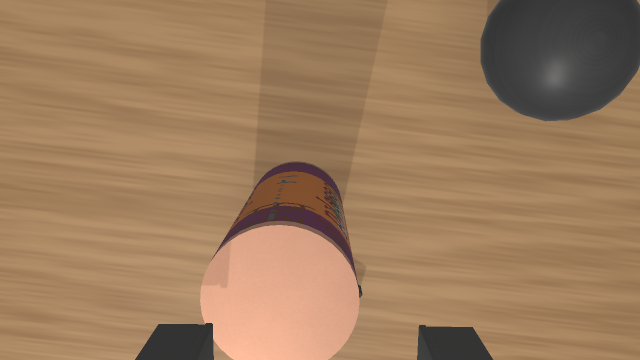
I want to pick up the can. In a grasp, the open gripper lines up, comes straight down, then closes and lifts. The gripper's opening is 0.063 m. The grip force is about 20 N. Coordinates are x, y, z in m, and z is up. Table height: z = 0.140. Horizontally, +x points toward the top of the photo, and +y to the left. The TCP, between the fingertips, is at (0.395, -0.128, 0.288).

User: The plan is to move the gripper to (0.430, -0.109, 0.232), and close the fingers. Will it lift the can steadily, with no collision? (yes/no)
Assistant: no

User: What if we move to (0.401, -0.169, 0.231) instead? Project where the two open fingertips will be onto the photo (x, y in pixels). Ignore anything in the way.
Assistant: (339, 265) and (490, 266)
